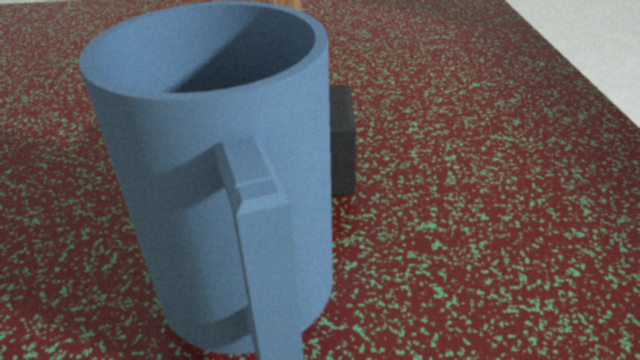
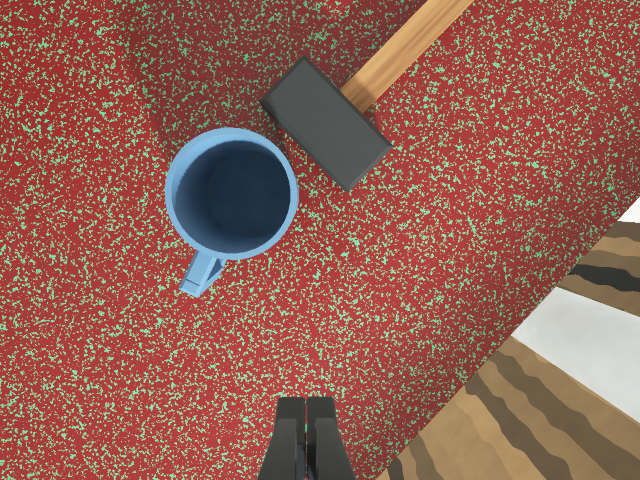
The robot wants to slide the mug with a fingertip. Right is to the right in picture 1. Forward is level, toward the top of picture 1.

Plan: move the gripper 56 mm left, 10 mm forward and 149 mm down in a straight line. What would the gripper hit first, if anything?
The mug
